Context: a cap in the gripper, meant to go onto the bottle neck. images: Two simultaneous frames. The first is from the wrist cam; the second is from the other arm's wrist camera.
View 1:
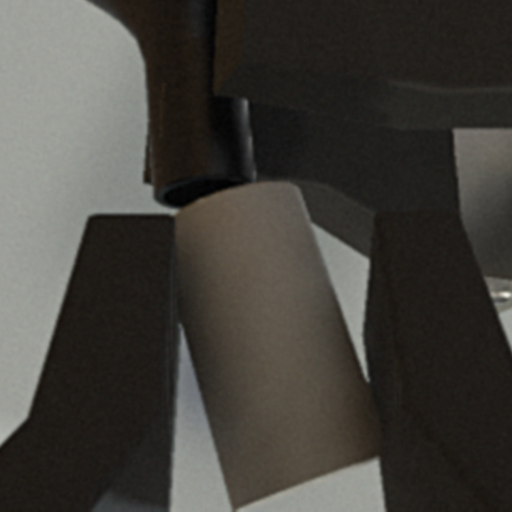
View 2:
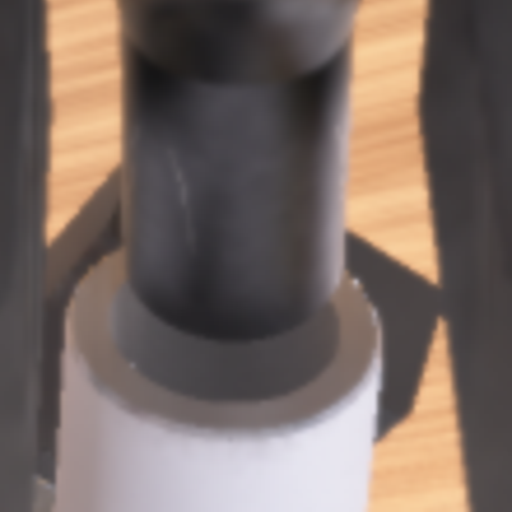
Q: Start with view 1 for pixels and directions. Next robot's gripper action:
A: Swing the cap's tail end 11.1 degrees to the left, pivoting on its leading end. Move the cap 2.3 mm to the left. Then push it straight on.
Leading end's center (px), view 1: (228, 212)
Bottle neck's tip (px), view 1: (205, 194)
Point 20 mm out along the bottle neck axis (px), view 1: (224, 390)
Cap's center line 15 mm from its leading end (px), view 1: (272, 351)
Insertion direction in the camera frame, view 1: [-0.13, -0.86, 0.49]
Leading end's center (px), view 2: (224, 321)
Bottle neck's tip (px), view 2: (233, 254)
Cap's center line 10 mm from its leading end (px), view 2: (211, 489)
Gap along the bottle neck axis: 2.2 mm
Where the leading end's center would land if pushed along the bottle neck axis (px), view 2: (225, 289)
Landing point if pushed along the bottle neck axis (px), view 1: (226, 192)
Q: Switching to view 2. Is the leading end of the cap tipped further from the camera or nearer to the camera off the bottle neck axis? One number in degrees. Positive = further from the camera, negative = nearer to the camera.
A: 10.6
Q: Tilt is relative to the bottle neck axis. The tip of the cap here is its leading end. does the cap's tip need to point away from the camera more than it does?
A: no
